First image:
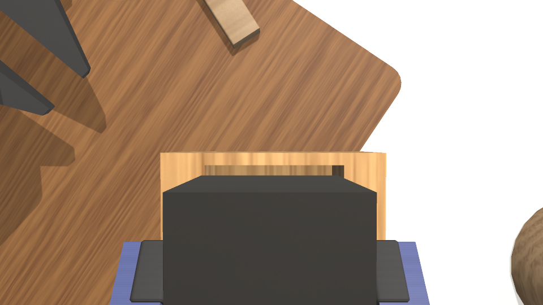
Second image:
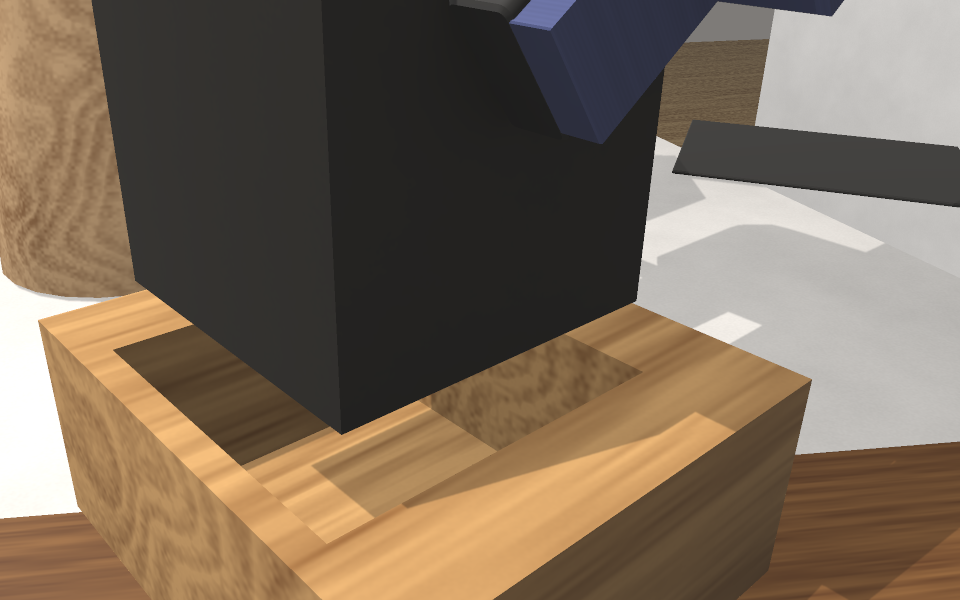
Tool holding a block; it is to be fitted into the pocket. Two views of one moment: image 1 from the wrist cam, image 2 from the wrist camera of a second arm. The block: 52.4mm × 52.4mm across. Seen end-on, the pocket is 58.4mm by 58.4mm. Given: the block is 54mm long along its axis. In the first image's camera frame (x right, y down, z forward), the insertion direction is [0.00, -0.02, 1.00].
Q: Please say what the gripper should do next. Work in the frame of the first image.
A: It's lined up and straight, so slide it straight in.
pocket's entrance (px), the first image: [274, 234]
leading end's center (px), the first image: [269, 242]
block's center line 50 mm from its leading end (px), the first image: [269, 292]
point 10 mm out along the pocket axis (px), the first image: [274, 240]
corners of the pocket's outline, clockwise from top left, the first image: [204, 165], [344, 165], [343, 303], [204, 303]
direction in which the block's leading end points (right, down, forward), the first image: [0.00, -0.02, 1.00]
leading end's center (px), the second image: [384, 291]
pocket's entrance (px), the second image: [376, 360]
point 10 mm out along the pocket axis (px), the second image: [375, 303]
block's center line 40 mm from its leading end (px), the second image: [379, 7]
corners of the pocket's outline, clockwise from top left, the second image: [112, 349], [405, 257], [643, 372], [326, 543]
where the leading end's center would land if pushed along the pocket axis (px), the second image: [386, 365]
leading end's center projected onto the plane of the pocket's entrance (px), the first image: [269, 235]
